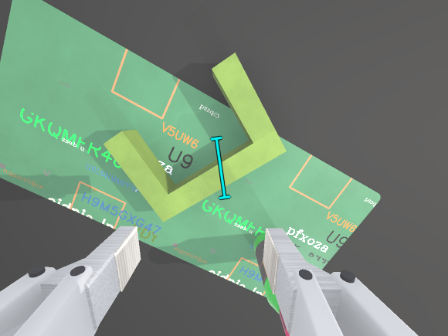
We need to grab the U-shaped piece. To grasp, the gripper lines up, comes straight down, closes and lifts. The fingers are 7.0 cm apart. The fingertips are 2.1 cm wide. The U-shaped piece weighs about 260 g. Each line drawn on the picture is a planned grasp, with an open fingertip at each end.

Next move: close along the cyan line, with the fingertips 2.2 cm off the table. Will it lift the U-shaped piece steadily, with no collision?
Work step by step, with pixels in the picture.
Open fingertips: (216, 138) and (224, 197)
Way in: clear.
The fingers overlap it by 1.3 cm from their tips.
Width at the pads: 3.6 cm
Once gripped, the pads press on it head-on.
Weight: about 260 g
Center of mass: (203, 155), 2.8 cm horizontally from the middle of where it's gripped
The pads can hold that.
Answer: Yes
